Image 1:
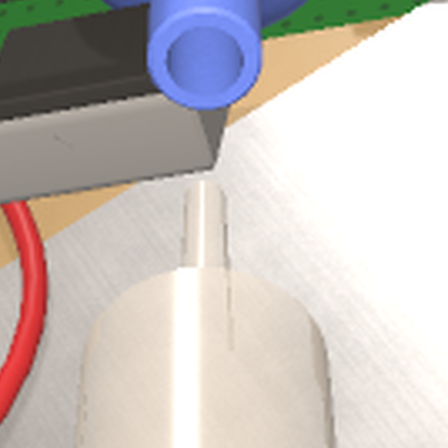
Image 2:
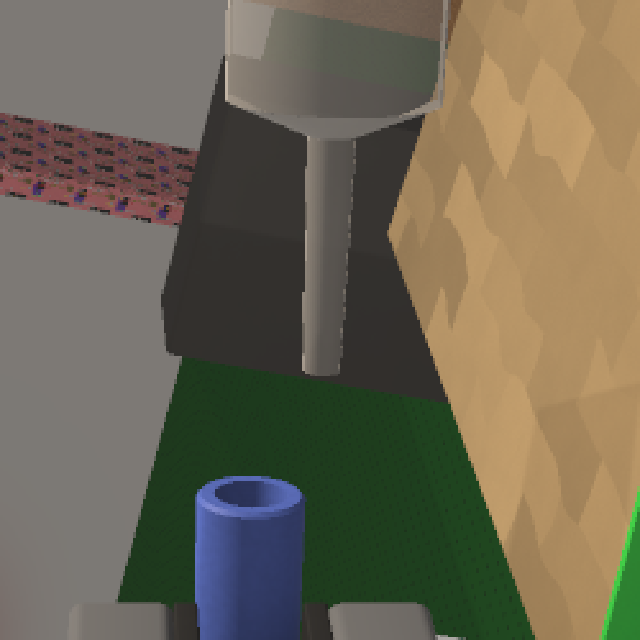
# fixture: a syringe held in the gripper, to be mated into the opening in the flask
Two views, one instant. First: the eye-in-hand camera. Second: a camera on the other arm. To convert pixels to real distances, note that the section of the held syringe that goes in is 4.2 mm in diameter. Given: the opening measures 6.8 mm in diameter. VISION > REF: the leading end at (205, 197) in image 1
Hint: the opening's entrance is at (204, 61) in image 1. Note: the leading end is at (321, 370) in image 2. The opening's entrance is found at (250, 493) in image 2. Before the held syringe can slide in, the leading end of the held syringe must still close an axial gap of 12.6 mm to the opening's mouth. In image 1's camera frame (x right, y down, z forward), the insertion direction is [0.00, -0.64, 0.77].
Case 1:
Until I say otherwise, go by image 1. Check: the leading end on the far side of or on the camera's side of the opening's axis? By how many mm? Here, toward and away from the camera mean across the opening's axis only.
6.1 mm to the far side
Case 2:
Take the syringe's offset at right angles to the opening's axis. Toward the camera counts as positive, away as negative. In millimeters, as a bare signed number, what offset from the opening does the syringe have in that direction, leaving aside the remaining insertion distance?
-6.1
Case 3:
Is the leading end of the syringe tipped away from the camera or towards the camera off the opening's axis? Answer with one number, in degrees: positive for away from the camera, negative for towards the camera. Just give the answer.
0
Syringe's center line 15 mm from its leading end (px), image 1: (205, 299)
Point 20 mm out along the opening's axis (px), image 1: (204, 182)
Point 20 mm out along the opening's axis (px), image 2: (257, 285)
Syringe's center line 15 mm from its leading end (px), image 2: (328, 206)
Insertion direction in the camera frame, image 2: [-0.01, 0.95, 0.33]
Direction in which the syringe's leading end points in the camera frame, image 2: [-0.01, 0.95, 0.33]
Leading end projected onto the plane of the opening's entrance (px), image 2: (315, 500)
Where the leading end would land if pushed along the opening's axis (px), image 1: (205, 122)
